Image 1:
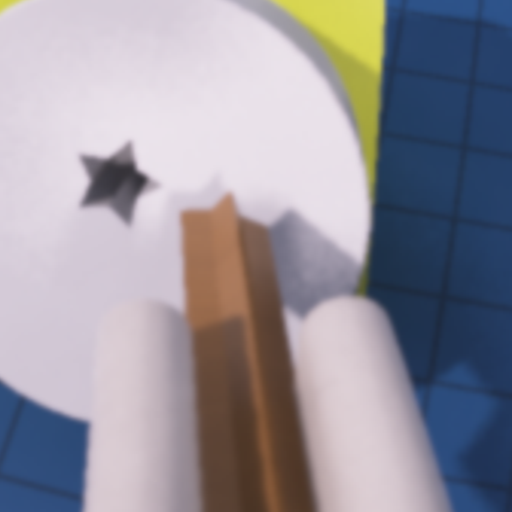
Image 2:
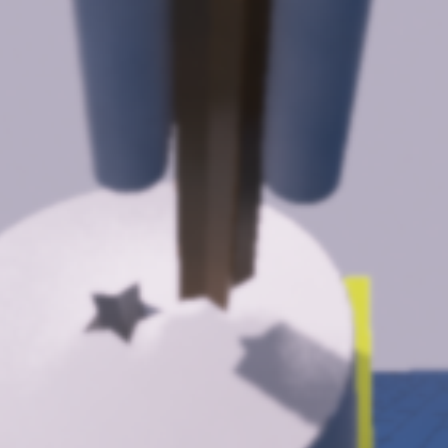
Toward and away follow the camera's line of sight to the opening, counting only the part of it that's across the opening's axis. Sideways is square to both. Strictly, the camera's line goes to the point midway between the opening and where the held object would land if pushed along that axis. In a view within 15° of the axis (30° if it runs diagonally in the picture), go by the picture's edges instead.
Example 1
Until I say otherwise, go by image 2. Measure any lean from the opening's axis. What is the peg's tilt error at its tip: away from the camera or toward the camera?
The tip is off by 13° away from the camera.

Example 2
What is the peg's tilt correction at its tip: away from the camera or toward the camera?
The tip needs 13° toward the camera.

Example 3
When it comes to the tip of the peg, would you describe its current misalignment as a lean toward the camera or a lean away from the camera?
Away

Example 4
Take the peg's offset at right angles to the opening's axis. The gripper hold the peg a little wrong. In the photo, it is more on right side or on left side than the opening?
Right side

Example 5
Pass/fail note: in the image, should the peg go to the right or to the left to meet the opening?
To the left

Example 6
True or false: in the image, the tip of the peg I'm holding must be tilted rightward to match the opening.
True

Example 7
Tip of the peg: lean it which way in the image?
Right

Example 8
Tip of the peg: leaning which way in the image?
Left

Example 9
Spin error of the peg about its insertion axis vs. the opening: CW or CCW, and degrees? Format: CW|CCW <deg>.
CCW 6

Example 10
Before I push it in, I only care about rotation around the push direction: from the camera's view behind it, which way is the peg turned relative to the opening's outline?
Counterclockwise

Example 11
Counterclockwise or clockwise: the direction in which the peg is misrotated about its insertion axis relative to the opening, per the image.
counterclockwise

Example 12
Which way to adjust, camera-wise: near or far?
Far.

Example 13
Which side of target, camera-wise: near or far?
Near.

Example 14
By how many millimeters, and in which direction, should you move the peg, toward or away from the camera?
6.7 mm away from the camera
